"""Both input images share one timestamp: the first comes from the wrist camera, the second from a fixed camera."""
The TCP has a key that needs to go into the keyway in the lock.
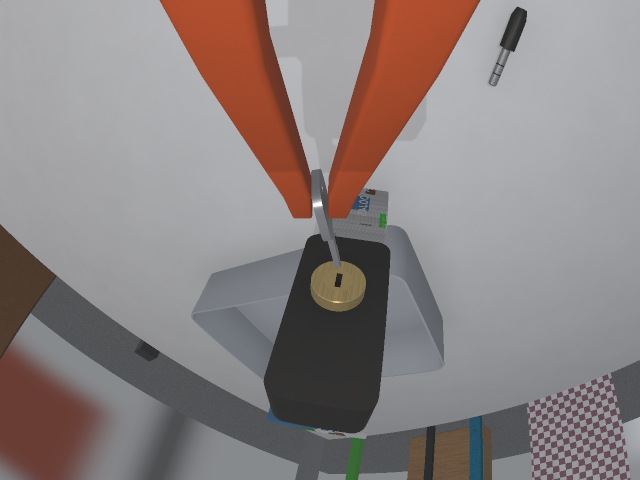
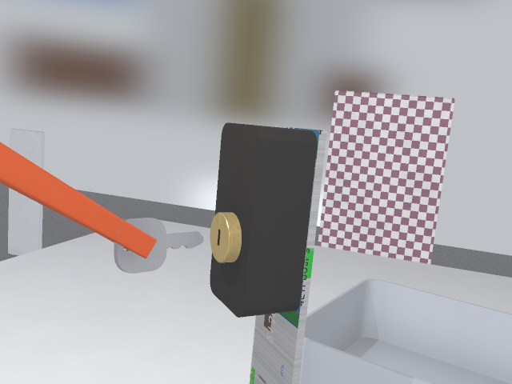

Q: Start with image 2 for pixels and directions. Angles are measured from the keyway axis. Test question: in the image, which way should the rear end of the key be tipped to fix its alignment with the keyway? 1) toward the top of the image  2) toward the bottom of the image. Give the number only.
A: 1
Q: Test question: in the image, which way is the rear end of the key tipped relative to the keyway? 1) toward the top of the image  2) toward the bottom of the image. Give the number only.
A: 2
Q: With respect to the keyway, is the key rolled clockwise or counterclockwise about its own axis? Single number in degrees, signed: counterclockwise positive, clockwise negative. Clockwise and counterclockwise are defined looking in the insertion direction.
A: 10.6
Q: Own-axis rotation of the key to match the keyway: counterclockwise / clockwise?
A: Clockwise
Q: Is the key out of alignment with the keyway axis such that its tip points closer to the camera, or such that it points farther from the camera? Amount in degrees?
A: 13.7° farther
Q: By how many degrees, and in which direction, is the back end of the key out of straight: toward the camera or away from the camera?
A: 13.7°, toward the camera
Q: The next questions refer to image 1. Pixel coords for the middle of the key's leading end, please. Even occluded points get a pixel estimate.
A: [338, 265]
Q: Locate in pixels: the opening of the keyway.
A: [338, 280]
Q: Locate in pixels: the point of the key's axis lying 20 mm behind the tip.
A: [329, 233]
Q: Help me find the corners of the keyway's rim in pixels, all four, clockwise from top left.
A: [337, 273], [342, 273], [340, 287], [334, 286]
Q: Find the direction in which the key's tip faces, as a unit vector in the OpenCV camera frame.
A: [0.22, 0.74, 0.64]
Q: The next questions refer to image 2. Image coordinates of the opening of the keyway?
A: [218, 237]
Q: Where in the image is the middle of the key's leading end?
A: [202, 239]
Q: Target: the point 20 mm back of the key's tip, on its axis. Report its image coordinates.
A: [169, 242]
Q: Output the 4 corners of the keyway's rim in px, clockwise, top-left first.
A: [218, 228], [220, 230], [219, 246], [217, 244]
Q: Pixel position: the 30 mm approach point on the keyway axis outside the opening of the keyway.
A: [164, 239]
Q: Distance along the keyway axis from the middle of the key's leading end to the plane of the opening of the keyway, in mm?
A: 9.6 mm
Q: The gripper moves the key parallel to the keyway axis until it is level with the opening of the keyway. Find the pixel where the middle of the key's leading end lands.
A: [219, 238]
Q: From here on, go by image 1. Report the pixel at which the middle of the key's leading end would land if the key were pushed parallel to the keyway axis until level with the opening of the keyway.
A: [337, 279]
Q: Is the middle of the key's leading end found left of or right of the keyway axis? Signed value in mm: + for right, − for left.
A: -0.7
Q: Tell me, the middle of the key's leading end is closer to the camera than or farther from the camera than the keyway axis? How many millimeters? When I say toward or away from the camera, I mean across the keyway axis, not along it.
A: 0.6 mm farther
